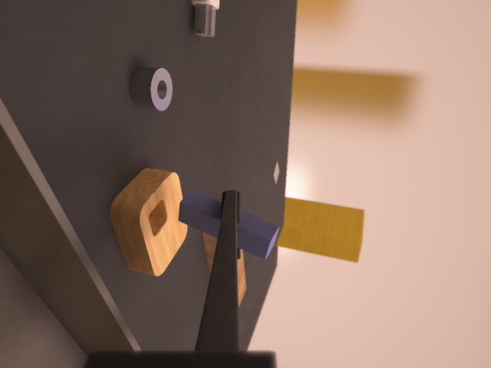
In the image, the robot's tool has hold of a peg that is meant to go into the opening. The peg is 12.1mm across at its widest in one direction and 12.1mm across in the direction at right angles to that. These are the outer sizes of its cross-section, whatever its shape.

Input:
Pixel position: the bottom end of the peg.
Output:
[186, 205]
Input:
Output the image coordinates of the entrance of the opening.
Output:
[159, 217]
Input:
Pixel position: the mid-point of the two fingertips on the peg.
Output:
[232, 215]
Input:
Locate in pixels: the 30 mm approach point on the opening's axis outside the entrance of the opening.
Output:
[217, 229]
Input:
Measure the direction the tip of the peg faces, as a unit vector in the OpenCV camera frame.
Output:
[-0.90, -0.36, 0.24]
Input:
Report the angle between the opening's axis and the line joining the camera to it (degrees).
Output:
62
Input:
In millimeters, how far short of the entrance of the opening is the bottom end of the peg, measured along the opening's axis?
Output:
13.2 mm
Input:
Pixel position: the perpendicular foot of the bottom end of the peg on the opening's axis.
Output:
[184, 222]
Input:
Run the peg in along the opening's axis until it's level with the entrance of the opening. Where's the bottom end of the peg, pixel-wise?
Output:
[160, 200]
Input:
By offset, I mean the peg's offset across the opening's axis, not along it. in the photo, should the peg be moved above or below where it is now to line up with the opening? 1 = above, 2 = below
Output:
2
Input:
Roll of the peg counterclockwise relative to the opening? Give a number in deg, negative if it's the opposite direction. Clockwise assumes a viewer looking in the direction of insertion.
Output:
-5
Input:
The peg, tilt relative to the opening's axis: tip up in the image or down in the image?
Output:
Up
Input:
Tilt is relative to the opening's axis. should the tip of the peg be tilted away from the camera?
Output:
yes
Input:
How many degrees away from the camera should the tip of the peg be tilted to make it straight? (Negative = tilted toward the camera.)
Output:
3°
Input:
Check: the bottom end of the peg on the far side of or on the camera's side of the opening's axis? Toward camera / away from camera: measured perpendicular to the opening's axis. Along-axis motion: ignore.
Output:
Camera's side
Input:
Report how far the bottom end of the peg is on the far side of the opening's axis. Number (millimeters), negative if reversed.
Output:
-2.0
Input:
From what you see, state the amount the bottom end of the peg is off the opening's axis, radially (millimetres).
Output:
8.3
